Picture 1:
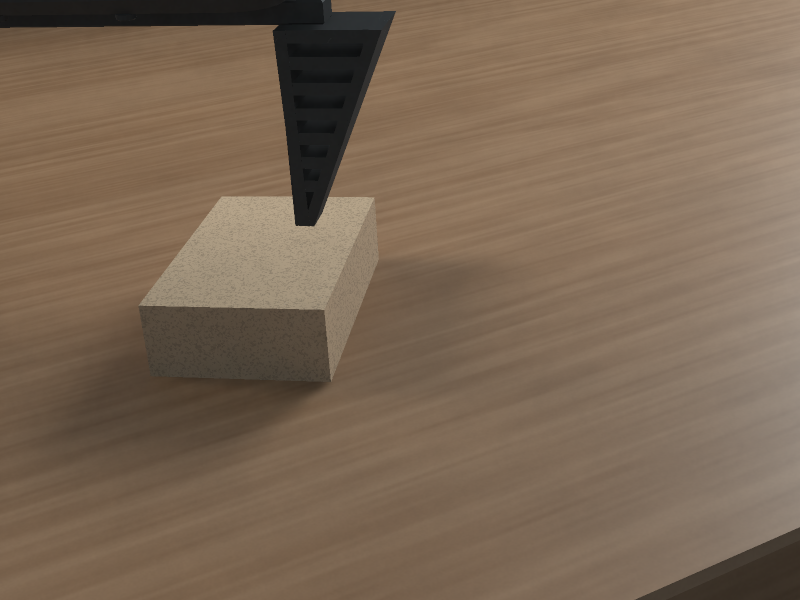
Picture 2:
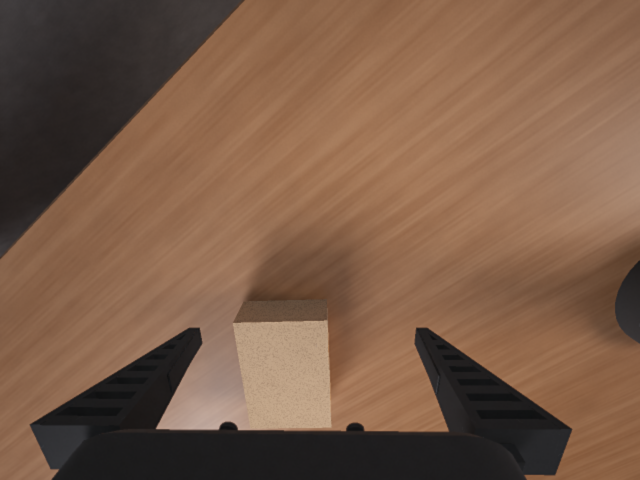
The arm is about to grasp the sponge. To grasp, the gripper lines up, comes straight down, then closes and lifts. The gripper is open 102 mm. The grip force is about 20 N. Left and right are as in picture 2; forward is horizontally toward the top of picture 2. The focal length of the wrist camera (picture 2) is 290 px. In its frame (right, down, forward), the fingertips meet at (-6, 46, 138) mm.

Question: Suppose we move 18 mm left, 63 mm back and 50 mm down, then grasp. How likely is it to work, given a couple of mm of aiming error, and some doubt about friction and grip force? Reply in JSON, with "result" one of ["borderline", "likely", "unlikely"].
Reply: {"result": "likely"}

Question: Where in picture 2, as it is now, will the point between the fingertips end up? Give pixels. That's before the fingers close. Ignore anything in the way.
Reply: (287, 364)

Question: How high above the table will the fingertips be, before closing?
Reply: 14 mm
